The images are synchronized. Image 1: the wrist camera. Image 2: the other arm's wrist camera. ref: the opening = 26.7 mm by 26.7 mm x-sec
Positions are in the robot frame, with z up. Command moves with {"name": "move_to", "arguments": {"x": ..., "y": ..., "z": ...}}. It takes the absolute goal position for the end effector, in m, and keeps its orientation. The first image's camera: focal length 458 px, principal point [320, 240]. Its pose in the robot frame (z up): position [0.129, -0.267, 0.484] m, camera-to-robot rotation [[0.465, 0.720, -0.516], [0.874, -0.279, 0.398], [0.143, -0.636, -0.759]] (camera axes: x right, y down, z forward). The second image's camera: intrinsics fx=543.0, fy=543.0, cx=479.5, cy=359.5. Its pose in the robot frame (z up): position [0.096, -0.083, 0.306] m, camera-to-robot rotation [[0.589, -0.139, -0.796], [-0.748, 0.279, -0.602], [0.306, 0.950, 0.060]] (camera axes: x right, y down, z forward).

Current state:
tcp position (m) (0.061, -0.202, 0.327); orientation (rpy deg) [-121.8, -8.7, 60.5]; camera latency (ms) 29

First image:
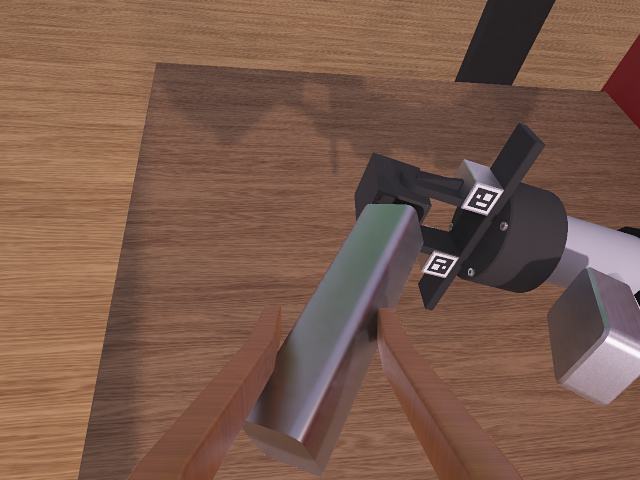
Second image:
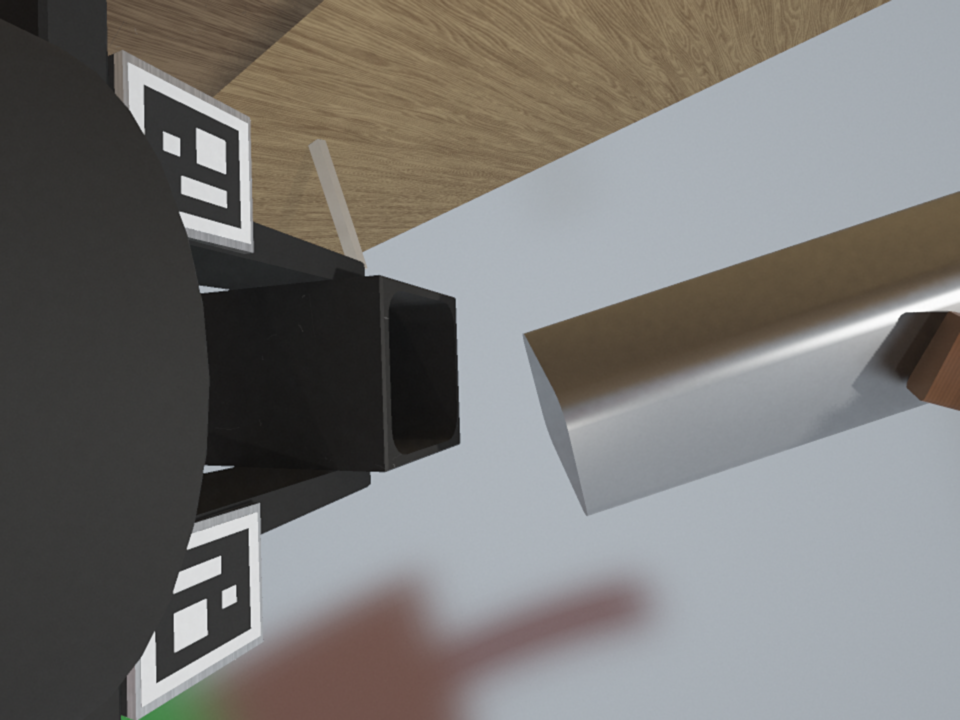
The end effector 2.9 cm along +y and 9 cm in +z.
{"name": "move_to", "arguments": {"x": 0.061, "y": -0.173, "z": 0.417}}

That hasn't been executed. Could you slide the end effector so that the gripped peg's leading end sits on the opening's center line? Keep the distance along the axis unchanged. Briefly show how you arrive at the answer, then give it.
Now at (0.061, -0.202, 0.327)
Move by (0.005, 0.003, -0.010)
x: 0.061 + 0.005 = 0.066
y: -0.202 + 0.003 = -0.199
z: 0.327 - 0.010 = 0.317
Final answer: {"name": "move_to", "arguments": {"x": 0.066, "y": -0.199, "z": 0.317}}

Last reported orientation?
[-121.8, -8.7, 60.5]
